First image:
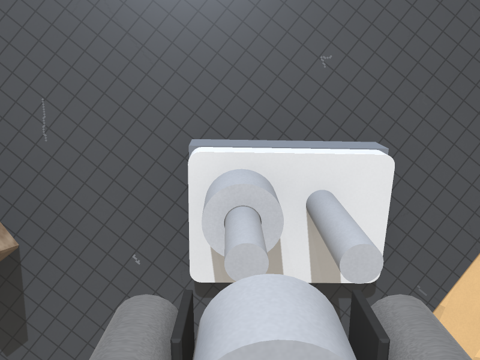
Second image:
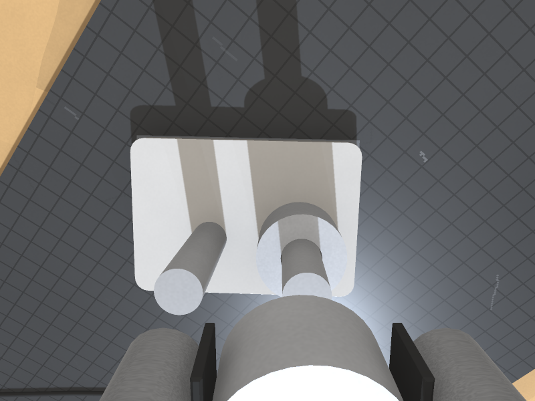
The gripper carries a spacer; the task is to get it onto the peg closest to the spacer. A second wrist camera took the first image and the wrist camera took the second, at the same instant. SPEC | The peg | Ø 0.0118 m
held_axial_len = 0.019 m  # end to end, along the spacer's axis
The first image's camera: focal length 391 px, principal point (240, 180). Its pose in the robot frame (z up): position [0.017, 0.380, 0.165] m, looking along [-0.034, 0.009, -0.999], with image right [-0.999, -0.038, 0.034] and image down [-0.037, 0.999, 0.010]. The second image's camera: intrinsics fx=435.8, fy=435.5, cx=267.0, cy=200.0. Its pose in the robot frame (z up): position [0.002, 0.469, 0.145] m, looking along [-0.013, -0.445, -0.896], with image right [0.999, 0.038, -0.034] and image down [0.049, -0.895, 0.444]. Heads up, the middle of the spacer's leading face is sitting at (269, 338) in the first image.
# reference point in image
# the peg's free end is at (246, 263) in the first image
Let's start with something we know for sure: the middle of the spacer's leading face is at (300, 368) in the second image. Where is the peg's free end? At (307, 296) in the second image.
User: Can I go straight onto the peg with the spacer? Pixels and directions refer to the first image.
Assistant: Not yet. Tilt the spacer's tail end 3° away from the camera, pivoting on its leading end. Move the spacer 2.9 mm left. Then slide it straight on.
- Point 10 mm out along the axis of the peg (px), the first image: (248, 283)
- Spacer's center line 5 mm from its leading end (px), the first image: (271, 356)
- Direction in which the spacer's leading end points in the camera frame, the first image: [0.00, -0.23, 0.97]
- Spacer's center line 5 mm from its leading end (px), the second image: (302, 387)
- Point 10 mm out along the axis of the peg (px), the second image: (309, 314)
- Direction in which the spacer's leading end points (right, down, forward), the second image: [0.00, -0.23, 0.97]
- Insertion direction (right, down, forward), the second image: [0.03, -0.19, 0.98]
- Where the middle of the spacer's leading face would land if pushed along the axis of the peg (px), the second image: (294, 296)
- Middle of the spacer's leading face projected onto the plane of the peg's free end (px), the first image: (257, 262)
